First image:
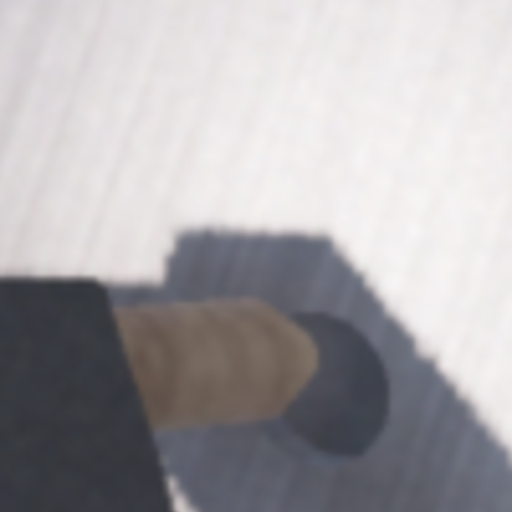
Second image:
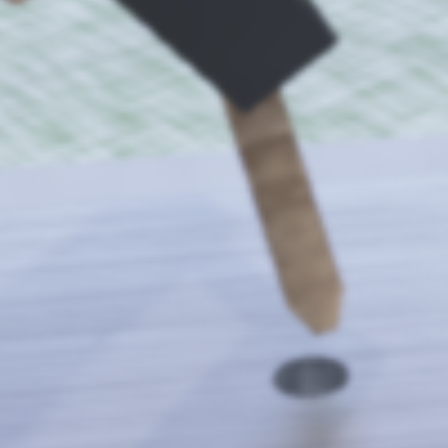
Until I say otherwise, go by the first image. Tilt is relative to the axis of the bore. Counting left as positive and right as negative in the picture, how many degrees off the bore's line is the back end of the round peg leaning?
30.9°
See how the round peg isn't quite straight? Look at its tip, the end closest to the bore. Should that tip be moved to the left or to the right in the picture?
Left
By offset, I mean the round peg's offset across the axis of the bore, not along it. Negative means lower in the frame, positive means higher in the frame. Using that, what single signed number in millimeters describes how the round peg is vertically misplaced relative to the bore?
+1.7 mm
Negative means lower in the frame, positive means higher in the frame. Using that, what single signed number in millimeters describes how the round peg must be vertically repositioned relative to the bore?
-1.7 mm
